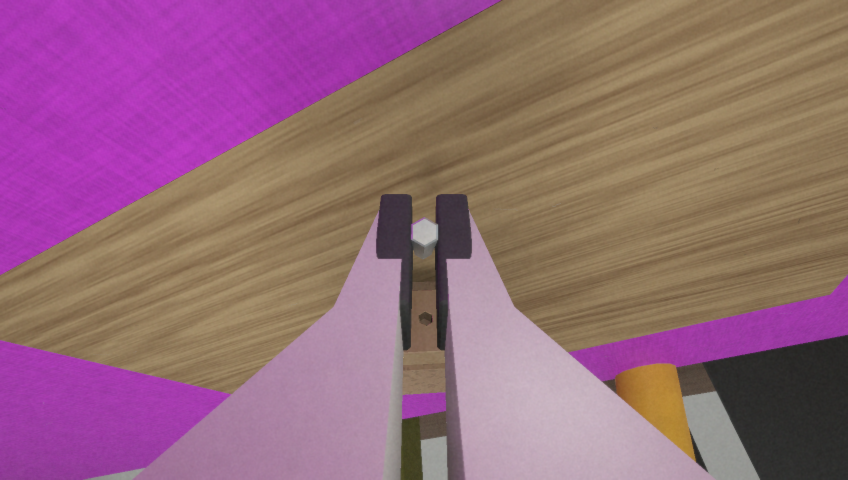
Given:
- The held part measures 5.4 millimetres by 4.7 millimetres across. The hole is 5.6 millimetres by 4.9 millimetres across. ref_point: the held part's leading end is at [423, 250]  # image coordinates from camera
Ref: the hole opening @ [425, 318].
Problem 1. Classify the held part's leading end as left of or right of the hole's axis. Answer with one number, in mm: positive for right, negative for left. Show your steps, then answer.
Tip at [423, 250], hole at [425, 318]
Gap along the axis ≈ 43.2 mm
Pushed straight in, it lands at [415, 315]
Its miss has a component of 10.7 px left
Scale that way ≈ 2.67 px/mm
Offset = 10.7 / 2.67 = 4.0 mm
So: -4.0
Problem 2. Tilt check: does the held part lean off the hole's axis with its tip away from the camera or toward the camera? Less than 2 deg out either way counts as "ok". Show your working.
If it were straight, the held part would be seen about 35° from end-on
It's seen about 4° from end-on
Its rear end leans 35 - 4 = 31° toward the camera, so its tip points away from the camera
So: away
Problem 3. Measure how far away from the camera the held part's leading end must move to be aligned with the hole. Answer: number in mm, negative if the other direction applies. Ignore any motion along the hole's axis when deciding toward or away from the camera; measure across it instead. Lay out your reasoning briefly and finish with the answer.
Tip at [423, 250], hole at [425, 318]
Gap along the axis ≈ 43.2 mm
Pushed straight in, it lands at [415, 315]
Its miss has a component of 1.5 px away from the camera
Scale that way ≈ 2.47 px/mm
Offset = 1.5 / 2.47 = 0.6 mm
So: -0.6
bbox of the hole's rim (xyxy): [419, 311, 432, 325]
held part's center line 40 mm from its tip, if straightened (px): [436, 137]
